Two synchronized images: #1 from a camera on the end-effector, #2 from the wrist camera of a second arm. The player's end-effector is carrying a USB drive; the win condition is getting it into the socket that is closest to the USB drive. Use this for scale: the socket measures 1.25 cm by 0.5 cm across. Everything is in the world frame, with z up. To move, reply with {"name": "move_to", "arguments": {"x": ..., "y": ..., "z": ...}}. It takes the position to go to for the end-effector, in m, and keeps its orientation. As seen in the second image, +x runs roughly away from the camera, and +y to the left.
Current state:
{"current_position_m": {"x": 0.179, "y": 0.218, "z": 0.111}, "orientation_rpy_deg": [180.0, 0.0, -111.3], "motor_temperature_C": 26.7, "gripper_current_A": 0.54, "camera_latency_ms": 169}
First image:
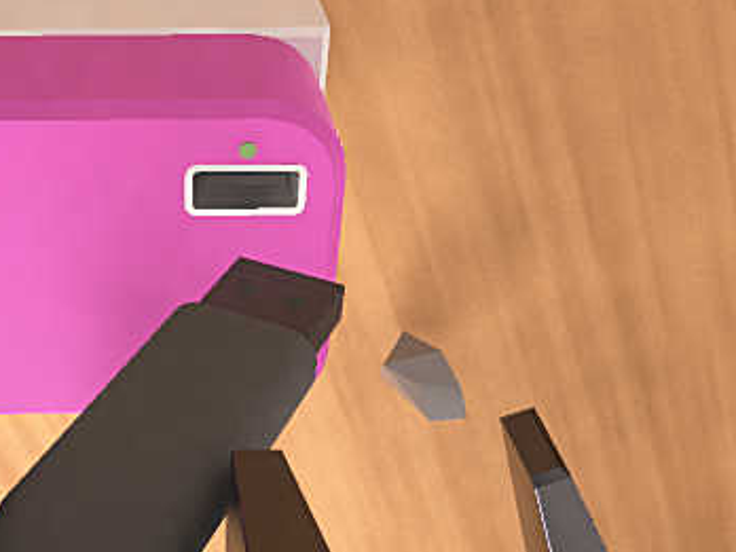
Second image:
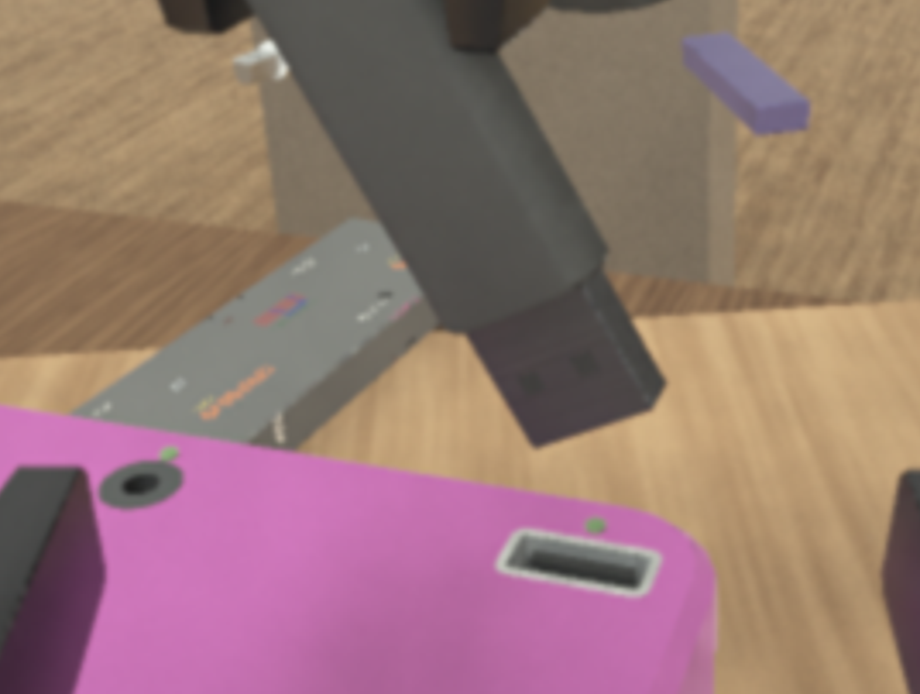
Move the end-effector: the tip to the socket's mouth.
{"name": "move_to", "arguments": {"x": 0.183, "y": 0.220, "z": 0.094}}
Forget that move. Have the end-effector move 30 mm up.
{"name": "move_to", "arguments": {"x": 0.179, "y": 0.218, "z": 0.141}}
